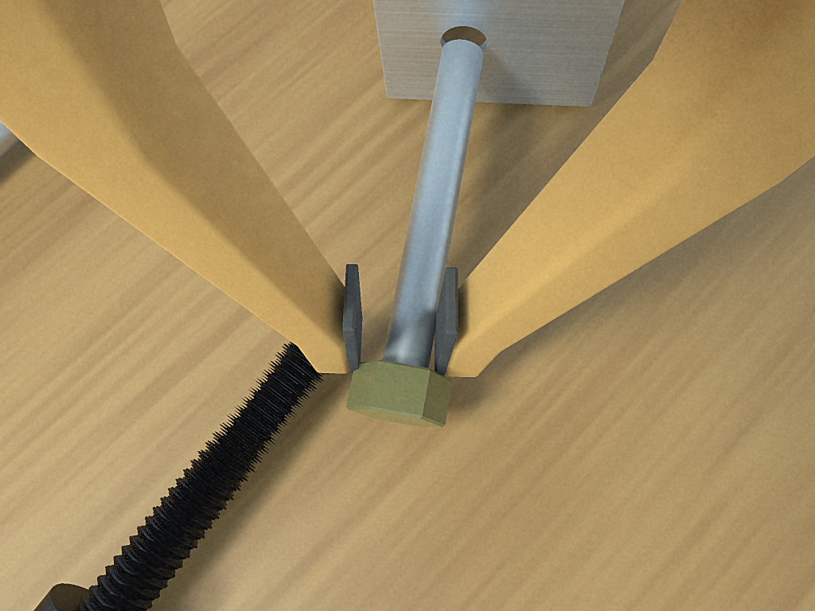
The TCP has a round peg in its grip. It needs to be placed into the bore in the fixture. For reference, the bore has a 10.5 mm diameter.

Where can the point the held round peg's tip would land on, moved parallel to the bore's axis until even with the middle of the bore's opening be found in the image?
(463, 46)
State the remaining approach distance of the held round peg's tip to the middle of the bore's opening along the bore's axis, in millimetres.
1.8 mm
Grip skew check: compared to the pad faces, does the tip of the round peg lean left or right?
right
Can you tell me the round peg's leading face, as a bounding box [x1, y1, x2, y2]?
[442, 39, 483, 65]
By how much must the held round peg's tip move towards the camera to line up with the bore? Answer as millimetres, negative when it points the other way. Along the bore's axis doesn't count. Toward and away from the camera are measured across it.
1.3
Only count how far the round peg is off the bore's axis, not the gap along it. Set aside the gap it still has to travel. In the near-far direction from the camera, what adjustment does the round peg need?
Move it nearer the camera.
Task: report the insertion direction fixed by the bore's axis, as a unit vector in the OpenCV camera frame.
[0.09, -0.94, 0.32]
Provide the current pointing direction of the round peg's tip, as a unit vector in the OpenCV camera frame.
[0.18, -0.95, 0.26]
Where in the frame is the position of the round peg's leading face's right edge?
(483, 56)
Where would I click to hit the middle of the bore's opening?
(463, 42)
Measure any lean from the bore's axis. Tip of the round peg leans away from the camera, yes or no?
No
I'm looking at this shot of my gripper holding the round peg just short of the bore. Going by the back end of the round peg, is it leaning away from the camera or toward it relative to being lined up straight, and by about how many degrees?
Away from the camera, 3°
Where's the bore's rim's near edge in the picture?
(464, 26)
